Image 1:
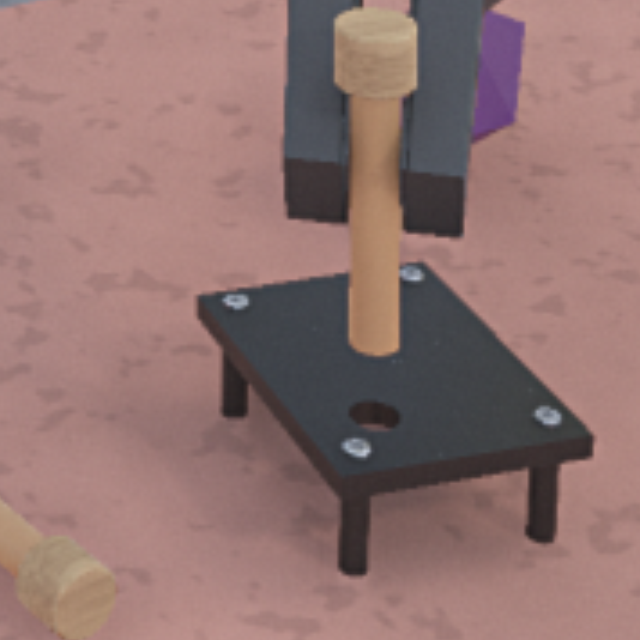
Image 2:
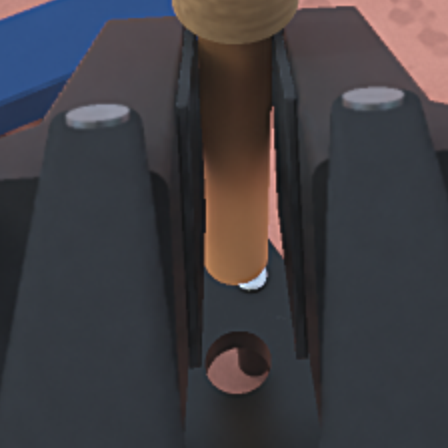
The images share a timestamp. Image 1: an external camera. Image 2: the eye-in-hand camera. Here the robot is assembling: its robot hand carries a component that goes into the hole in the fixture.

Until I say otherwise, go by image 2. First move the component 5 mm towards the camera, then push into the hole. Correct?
Yes. It's already straight, so go ahead.
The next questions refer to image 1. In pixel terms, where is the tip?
(374,342)
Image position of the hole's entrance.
(374,415)
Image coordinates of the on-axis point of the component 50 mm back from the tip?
(375,64)
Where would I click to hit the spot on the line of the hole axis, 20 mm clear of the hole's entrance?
(379,309)
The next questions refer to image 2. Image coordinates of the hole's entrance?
(238,361)
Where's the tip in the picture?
(235,256)
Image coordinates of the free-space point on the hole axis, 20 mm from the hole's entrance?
(233,277)
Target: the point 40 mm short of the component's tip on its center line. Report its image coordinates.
(235,42)
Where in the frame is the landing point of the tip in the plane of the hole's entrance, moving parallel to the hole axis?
(239,326)
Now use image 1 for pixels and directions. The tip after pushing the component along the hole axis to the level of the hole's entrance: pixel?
(370,431)
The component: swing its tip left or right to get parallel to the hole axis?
left
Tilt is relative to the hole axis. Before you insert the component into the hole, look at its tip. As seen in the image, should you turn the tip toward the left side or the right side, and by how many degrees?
The left side, 2 degrees
